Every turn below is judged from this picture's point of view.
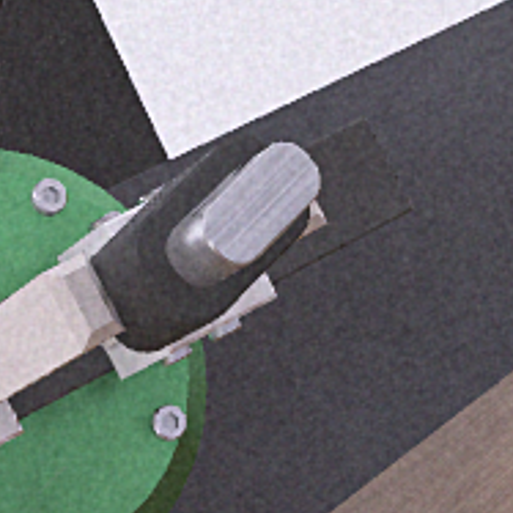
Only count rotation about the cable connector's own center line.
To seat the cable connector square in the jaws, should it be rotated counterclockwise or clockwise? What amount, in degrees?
Clockwise, 16 deg
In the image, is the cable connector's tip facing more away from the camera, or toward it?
Toward
